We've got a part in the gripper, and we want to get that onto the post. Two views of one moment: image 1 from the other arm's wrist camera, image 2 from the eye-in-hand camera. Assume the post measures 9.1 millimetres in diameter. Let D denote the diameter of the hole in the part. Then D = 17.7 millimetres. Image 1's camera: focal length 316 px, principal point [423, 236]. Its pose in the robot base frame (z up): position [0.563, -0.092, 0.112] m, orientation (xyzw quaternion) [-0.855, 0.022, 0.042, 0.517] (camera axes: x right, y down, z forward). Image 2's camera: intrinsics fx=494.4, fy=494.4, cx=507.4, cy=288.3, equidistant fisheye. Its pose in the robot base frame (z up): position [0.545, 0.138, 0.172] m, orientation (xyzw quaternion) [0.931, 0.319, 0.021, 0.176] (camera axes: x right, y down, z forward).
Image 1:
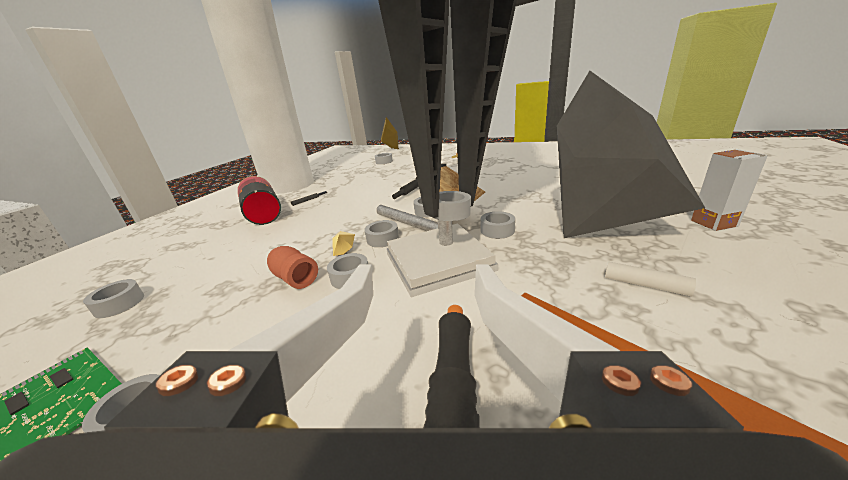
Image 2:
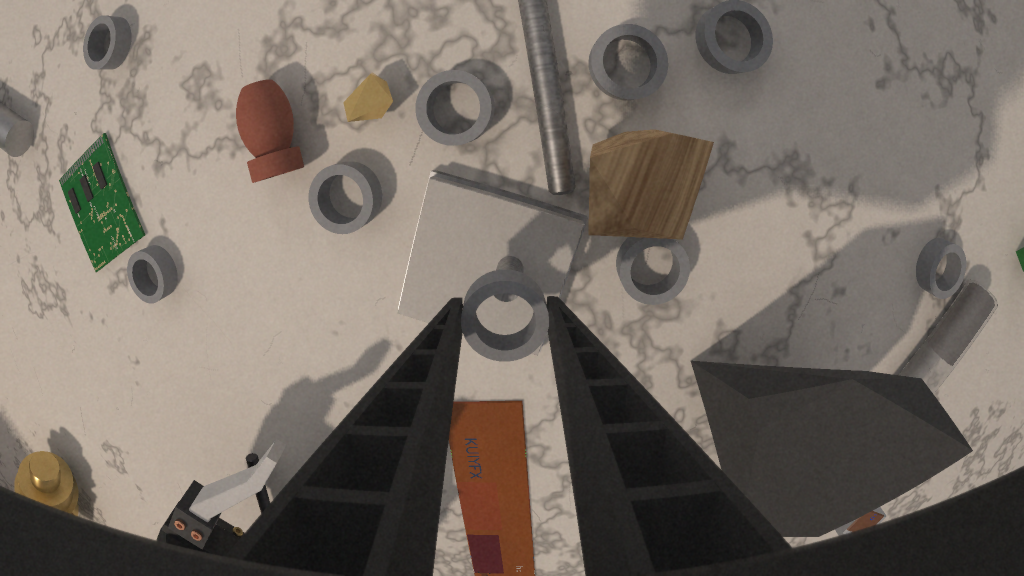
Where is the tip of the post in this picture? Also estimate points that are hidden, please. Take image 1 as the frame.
[444, 215]
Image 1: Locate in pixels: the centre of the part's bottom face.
[449, 213]
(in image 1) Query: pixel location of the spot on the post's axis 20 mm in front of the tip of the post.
[442, 185]
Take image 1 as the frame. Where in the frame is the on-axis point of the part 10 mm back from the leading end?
[449, 198]
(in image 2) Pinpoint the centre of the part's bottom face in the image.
[504, 308]
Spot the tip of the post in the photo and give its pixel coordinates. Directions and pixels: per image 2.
[505, 288]
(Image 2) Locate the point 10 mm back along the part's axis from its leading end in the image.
[504, 321]
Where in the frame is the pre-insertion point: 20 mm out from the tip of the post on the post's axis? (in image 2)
[500, 313]
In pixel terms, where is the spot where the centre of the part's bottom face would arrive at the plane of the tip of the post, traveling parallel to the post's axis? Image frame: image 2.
[505, 304]
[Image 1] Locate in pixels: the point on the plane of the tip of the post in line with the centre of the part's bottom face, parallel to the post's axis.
[450, 218]
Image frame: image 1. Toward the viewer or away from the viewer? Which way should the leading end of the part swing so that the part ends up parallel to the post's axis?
Away
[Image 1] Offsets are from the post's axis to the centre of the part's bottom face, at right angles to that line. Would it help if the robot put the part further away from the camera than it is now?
Yes
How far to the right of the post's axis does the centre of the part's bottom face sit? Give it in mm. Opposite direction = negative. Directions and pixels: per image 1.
+3.4
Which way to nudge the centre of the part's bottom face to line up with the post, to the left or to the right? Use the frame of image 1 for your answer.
Left
